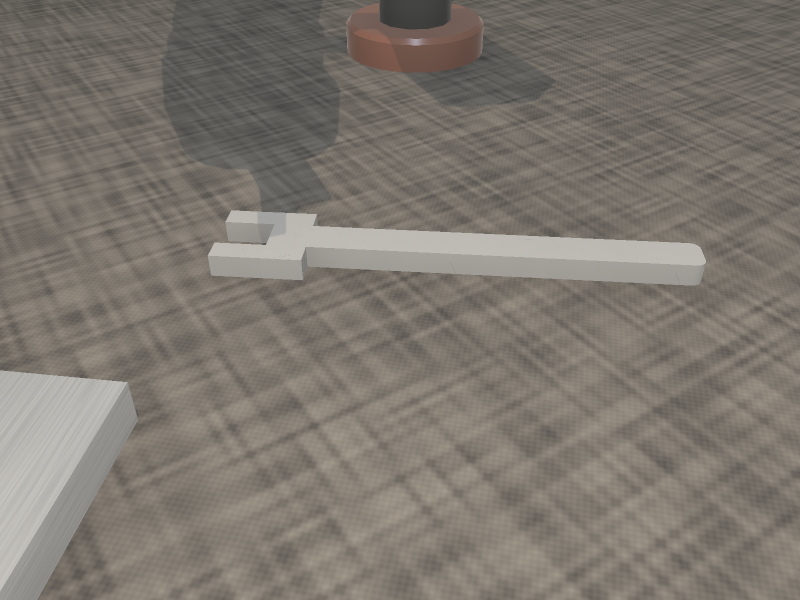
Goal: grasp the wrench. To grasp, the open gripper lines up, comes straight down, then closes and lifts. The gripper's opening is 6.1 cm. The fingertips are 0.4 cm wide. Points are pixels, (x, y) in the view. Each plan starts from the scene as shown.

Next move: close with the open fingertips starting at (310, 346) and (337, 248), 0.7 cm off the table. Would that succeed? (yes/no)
no

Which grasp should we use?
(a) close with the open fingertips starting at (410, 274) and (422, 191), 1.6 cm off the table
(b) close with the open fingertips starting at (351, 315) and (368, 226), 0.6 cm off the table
(b)

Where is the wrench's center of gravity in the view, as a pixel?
(433, 251)
